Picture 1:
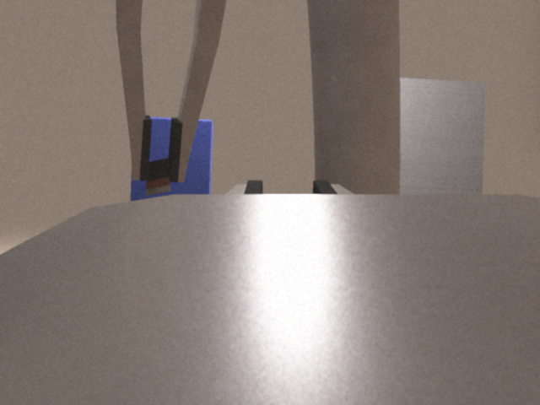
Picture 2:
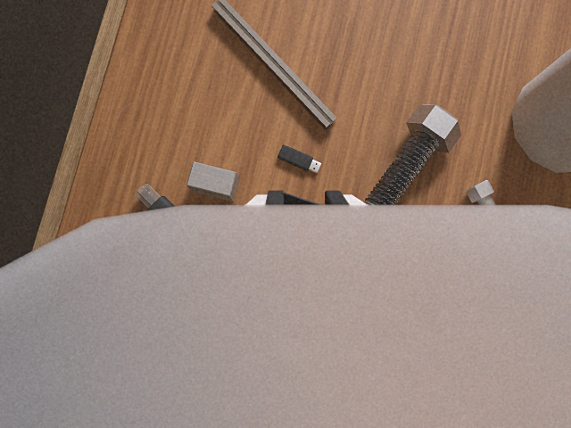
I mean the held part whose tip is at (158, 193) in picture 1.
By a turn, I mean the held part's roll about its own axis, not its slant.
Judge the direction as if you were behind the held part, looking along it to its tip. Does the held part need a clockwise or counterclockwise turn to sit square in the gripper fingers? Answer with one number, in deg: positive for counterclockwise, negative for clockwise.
24.5

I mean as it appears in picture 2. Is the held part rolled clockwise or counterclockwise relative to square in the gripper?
Clockwise

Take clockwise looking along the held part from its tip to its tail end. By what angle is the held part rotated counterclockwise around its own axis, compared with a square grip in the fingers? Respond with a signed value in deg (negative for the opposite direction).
24.5
